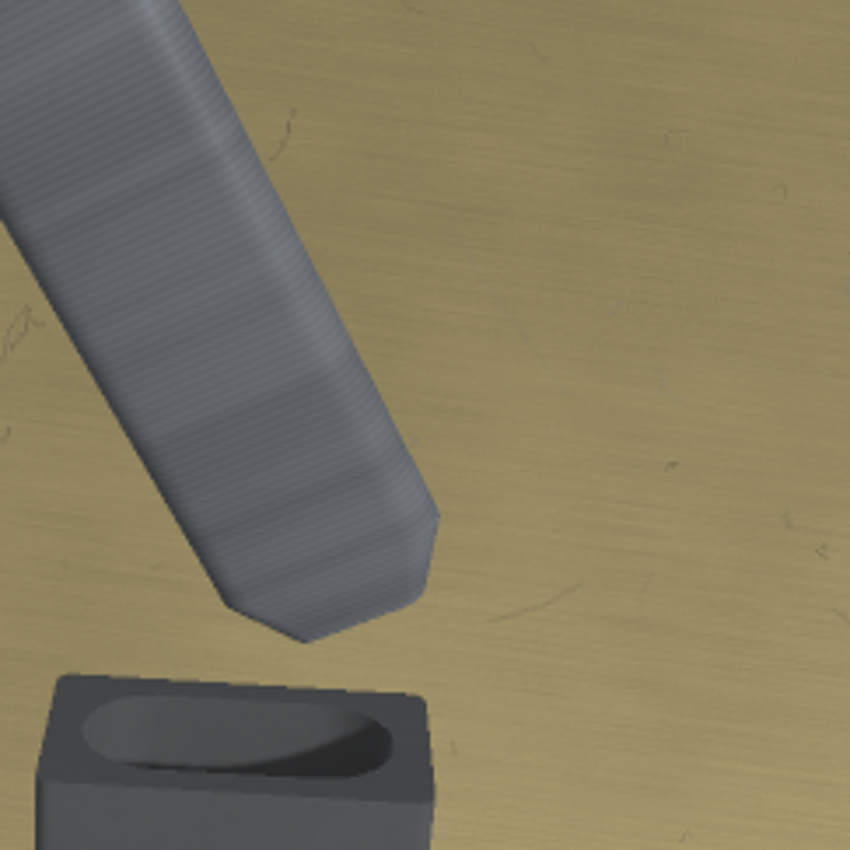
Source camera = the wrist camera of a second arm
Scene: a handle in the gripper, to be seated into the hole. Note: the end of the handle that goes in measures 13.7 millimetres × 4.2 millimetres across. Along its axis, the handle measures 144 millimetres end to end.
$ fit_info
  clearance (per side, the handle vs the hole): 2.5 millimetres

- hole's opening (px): [238, 735]
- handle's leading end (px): [360, 613]
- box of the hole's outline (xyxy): [83, 695, 393, 778]
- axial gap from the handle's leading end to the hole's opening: 8.7 mm
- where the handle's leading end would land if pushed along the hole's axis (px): [348, 744]

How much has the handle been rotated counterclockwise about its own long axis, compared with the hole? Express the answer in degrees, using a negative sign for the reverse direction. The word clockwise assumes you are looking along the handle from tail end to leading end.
-5.8

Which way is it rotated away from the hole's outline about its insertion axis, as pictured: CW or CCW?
CW

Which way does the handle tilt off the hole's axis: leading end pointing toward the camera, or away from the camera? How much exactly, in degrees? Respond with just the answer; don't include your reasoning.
away, 5.0°

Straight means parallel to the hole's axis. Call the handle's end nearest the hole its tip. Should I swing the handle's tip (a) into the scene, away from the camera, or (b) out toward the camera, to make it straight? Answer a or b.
b

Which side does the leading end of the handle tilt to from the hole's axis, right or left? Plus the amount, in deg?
right, 29.7°
